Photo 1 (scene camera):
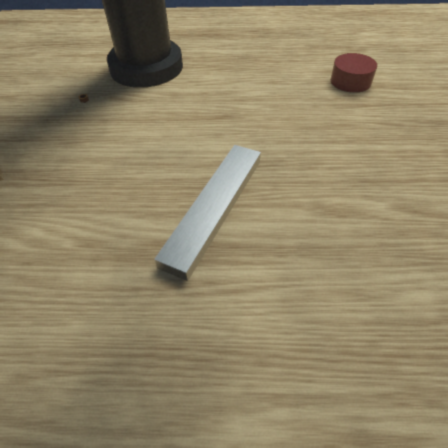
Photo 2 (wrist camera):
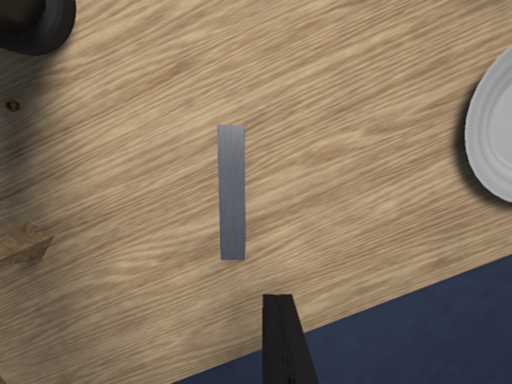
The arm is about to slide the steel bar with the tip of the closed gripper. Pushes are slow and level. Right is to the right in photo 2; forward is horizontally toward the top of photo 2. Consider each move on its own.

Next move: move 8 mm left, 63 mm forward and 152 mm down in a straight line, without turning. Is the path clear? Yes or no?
Yes

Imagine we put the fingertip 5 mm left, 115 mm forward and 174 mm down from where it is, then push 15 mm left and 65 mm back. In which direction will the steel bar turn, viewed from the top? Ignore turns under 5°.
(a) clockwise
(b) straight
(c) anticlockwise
b

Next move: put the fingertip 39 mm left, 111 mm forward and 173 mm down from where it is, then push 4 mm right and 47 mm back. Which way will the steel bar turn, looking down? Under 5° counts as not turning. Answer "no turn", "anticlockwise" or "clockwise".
no turn

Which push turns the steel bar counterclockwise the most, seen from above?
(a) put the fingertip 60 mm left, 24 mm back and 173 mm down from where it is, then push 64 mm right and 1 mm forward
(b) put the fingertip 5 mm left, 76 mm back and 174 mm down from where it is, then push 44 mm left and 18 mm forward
(a)

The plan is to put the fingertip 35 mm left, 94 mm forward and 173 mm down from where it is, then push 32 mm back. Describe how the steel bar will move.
It slides along with almost no turn.

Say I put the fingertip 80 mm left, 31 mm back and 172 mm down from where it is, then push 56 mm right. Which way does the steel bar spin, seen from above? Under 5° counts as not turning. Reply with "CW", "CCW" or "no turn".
CCW

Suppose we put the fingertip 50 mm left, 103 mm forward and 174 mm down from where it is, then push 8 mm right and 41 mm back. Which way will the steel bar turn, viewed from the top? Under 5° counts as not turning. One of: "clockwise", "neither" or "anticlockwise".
neither

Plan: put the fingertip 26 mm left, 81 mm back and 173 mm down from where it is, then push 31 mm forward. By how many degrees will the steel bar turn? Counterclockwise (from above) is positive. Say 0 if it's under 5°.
0

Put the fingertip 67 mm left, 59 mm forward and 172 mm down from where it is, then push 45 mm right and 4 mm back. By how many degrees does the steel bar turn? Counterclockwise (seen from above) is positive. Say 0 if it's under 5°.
-18

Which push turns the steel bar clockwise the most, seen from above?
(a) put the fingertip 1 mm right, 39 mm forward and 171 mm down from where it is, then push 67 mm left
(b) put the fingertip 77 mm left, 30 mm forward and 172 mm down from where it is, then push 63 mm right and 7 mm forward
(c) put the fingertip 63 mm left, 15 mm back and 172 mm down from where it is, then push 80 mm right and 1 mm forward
(b)

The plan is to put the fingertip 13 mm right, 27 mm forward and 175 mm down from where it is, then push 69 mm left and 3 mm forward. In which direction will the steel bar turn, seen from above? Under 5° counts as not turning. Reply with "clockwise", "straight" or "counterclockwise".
counterclockwise
